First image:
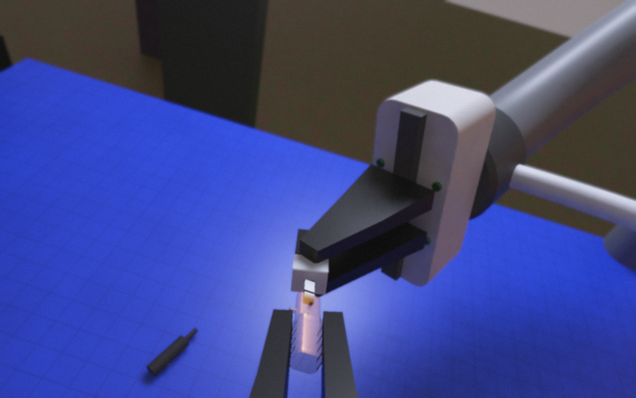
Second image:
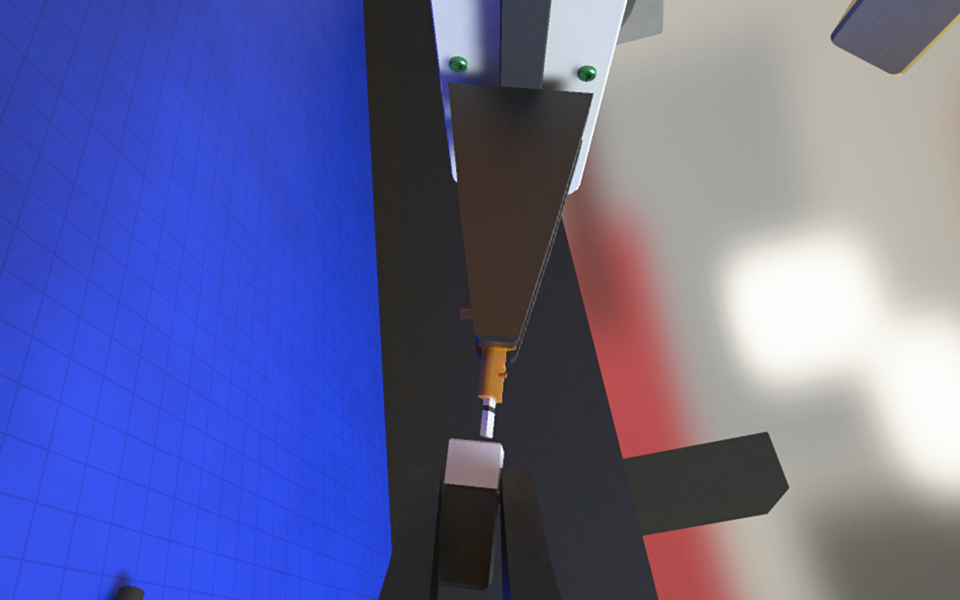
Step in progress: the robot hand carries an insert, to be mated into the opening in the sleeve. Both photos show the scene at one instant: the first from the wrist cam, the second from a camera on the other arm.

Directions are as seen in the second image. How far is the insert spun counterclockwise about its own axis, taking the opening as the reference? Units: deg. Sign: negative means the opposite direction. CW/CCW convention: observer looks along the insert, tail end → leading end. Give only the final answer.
-17
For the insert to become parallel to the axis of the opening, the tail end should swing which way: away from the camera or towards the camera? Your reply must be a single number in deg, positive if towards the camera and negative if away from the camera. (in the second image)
-1
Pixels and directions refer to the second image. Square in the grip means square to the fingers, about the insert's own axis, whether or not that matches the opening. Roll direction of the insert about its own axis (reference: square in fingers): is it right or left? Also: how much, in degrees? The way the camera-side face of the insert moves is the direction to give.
left, 20 degrees
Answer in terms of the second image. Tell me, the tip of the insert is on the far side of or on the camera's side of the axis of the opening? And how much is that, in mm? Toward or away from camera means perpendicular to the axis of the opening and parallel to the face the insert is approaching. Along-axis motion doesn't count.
camera's side, 0.1 mm
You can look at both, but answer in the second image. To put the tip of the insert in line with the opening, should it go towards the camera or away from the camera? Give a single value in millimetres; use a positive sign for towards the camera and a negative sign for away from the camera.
-0.1
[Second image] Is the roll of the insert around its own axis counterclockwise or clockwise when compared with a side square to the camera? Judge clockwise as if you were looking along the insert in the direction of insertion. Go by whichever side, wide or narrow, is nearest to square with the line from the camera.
clockwise
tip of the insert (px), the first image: x=309, y=282
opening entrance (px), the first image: x=309, y=282
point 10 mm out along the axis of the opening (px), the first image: x=307, y=299
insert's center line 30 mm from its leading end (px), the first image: x=306, y=339
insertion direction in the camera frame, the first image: [0.03, -0.47, 0.88]
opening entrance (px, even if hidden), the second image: x=477, y=444
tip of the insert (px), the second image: x=486, y=436
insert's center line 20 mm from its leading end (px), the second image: x=494, y=356
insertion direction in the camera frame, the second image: [-0.10, 0.93, -0.34]
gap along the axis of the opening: 2.1 mm
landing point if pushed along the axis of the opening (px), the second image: x=485, y=445
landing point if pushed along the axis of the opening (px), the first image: x=309, y=278
